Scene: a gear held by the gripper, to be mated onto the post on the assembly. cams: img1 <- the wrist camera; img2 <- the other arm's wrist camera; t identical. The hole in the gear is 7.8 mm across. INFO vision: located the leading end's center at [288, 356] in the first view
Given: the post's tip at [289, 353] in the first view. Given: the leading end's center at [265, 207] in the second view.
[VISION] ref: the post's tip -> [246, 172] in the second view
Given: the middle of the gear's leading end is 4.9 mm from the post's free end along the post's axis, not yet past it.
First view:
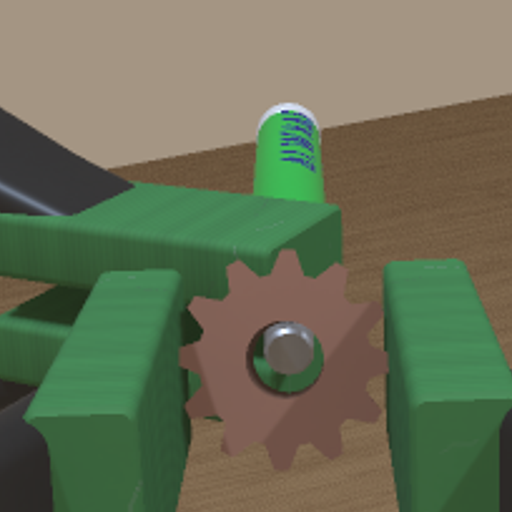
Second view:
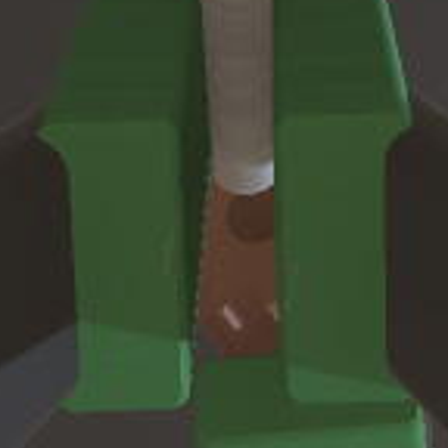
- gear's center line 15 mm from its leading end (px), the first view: [285, 359]
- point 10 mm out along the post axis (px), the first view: [289, 388]
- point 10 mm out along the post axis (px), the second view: [250, 242]
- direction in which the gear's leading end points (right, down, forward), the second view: [-0.37, -0.69, -0.62]
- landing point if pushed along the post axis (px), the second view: [263, 172]
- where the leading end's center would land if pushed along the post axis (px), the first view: [288, 340]

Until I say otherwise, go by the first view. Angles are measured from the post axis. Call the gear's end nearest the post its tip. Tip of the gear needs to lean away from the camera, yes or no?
No

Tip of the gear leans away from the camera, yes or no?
Yes

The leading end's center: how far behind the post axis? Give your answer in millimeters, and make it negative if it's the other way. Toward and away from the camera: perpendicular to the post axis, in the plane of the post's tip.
-1.5
